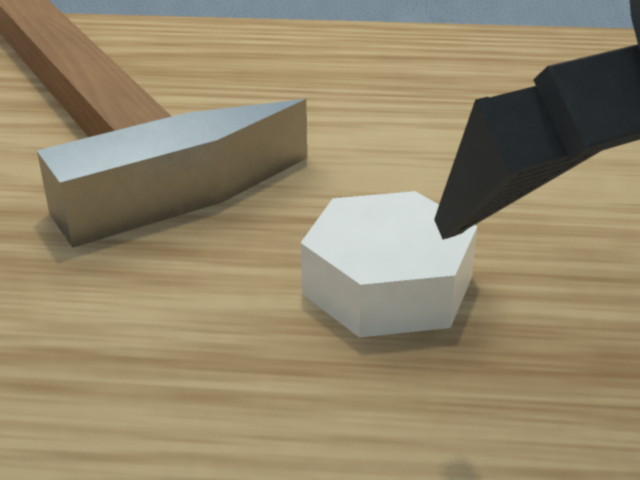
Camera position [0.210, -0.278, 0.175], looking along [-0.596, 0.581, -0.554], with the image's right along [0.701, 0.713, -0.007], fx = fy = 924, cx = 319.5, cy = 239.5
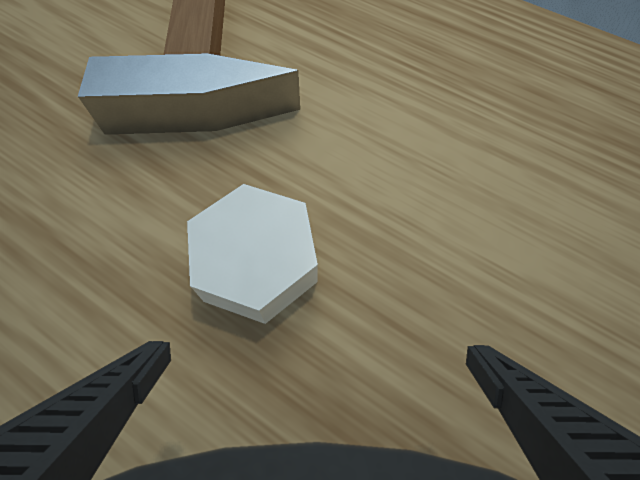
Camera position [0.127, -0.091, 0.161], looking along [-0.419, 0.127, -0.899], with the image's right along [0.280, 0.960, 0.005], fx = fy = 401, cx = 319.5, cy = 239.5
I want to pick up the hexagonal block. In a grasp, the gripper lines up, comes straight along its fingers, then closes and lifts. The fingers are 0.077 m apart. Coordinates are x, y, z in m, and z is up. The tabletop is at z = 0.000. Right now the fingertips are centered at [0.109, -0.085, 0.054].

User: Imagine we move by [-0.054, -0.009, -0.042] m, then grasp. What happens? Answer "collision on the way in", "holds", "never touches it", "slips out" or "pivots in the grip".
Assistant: holds

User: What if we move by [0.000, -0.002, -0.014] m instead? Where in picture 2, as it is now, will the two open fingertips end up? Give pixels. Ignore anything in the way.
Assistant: [178, 362] and [442, 365]

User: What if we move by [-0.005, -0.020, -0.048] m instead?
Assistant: [158, 378] and [368, 381]

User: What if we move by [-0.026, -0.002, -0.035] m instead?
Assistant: [187, 301] and [397, 304]

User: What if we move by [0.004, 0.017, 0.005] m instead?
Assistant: [232, 343] and [539, 347]
